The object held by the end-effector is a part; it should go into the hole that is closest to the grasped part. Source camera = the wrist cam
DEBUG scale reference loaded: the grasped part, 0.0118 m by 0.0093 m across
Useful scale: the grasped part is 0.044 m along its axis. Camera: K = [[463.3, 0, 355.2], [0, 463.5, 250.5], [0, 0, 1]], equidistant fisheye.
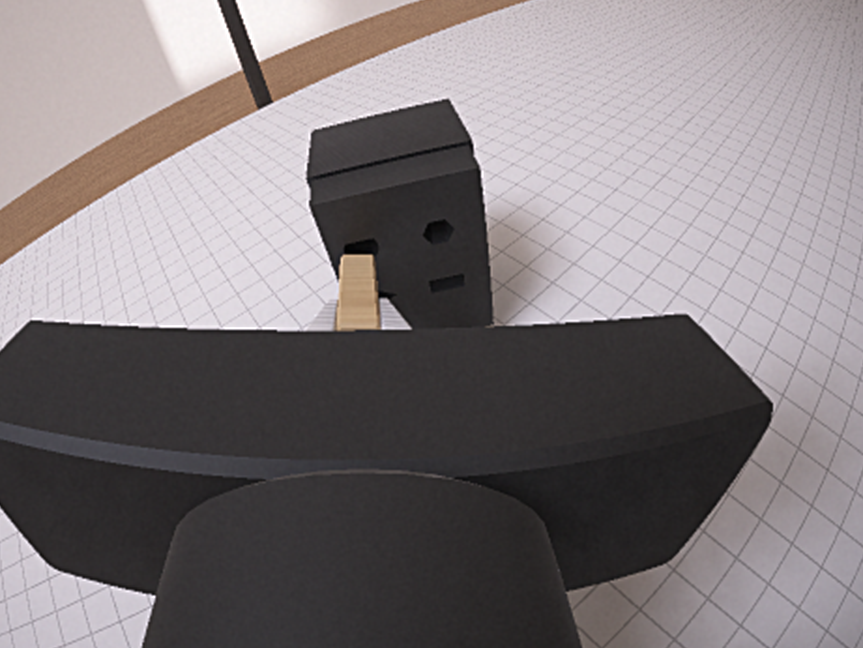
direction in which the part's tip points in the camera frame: [0.00, -0.41, 0.91]
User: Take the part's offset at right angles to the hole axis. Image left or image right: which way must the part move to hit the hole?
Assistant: Image right
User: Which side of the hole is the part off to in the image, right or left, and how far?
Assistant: Left, 1.5 mm
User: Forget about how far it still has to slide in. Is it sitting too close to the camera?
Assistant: No
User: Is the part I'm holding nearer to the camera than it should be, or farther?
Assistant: It's farther than it should be.
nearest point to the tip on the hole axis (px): [361, 256]
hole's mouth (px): [361, 249]
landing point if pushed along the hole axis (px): [357, 255]
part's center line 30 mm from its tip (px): [358, 308]
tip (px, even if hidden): [357, 262]
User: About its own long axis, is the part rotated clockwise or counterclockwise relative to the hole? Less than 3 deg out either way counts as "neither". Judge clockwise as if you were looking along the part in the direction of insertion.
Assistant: clockwise
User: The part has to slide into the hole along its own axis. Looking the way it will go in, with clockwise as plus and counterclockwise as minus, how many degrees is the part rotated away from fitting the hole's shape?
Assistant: +14°
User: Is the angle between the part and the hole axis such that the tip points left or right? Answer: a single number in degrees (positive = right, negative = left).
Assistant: 1
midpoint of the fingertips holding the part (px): [358, 305]
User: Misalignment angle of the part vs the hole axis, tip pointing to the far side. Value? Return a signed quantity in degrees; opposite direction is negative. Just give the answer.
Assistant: 15
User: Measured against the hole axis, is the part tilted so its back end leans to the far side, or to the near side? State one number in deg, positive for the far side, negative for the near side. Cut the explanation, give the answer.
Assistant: -15
